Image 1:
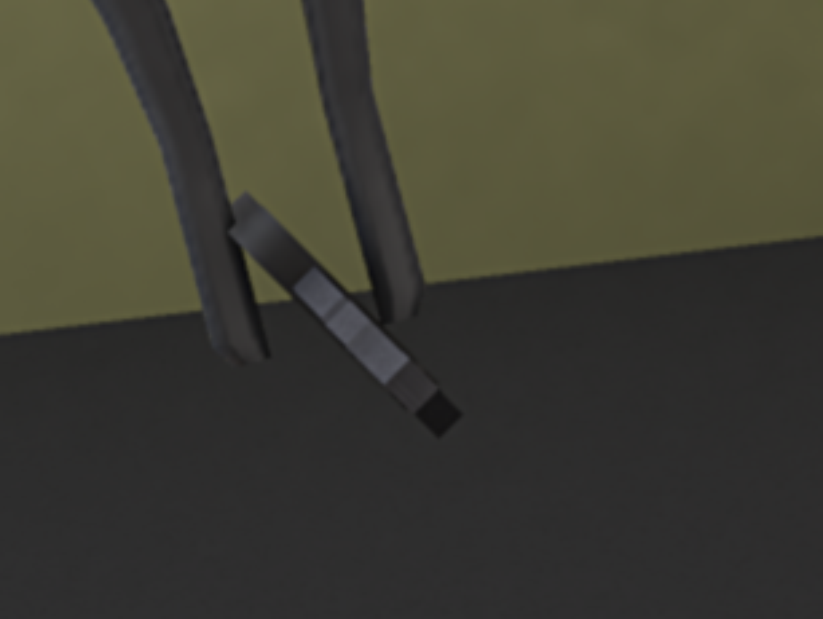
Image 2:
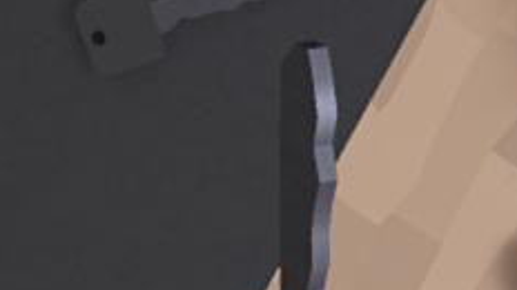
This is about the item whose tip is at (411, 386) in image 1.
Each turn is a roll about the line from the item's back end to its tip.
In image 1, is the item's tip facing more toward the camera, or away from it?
toward
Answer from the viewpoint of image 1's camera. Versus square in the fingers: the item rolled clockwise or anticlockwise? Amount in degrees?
anticlockwise, 30°
